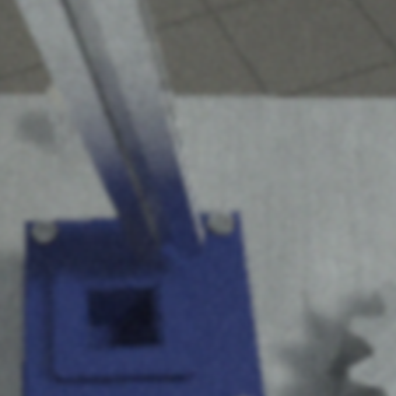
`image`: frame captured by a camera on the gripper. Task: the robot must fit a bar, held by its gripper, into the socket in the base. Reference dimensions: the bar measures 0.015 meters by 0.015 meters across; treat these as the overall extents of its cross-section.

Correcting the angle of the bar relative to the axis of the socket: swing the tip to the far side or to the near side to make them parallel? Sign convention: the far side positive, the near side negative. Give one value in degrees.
-11

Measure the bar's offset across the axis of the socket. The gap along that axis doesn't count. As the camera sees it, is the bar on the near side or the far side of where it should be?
the far side

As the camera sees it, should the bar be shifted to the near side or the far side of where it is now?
the near side

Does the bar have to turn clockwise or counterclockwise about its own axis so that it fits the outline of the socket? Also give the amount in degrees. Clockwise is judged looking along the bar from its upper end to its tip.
2 deg clockwise

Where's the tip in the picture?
[168, 230]

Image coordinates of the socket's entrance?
[121, 313]

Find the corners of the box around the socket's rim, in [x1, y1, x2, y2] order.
[86, 283, 157, 344]

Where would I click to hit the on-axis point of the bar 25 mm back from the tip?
[151, 180]

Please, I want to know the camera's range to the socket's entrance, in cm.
20.7 cm

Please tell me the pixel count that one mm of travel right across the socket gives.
4.3

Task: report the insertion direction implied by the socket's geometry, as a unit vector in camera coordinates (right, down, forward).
[0.11, 0.51, 0.86]

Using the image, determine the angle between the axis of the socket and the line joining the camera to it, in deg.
31

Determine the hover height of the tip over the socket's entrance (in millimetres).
10.9

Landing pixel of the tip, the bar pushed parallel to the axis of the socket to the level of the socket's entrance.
[166, 257]

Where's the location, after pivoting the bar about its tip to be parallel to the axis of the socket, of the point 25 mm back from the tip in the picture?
[174, 159]
